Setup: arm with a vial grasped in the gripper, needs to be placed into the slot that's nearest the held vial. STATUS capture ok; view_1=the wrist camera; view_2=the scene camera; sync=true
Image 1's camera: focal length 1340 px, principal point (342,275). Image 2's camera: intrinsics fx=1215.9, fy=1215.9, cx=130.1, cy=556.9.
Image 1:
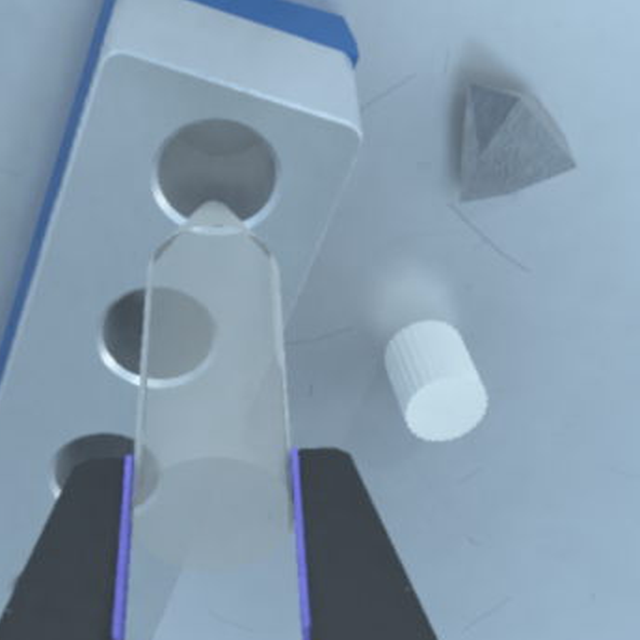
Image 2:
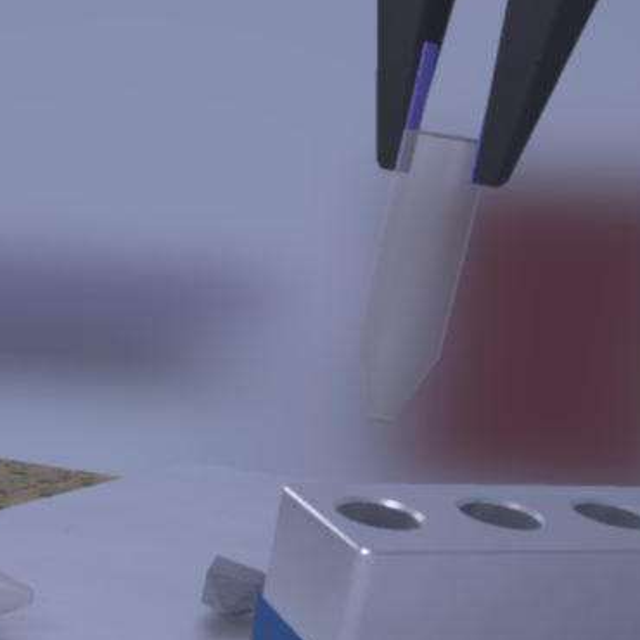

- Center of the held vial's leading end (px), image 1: (213,214)
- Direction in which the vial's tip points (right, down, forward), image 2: [-0.17, 0.93, 0.32]
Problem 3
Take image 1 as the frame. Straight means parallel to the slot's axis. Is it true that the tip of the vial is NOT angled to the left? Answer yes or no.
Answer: no
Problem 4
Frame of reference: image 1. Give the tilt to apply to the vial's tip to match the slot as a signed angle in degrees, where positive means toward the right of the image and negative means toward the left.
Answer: +2°
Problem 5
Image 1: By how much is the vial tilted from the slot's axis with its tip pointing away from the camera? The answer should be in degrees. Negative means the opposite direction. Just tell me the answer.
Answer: -4
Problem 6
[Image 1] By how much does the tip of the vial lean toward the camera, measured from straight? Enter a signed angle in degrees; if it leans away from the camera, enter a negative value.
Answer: 4°
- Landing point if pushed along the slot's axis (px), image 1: (217,145)
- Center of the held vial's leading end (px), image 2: (380,420)
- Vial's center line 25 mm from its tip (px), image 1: (213,318)
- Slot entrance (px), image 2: (379,512)
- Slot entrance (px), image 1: (216,178)
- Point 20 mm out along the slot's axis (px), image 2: (396,430)
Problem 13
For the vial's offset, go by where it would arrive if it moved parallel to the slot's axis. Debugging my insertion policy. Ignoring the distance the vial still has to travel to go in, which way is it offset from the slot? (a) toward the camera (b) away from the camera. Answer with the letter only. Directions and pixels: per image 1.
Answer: a
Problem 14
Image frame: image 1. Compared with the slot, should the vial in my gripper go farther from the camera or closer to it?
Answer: It should go farther from the camera.
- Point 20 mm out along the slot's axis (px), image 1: (213,240)
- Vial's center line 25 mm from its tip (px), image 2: (407,308)
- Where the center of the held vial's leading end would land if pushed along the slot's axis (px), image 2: (360,515)
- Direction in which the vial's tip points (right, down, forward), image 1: [-0.08, -0.59, 0.80]
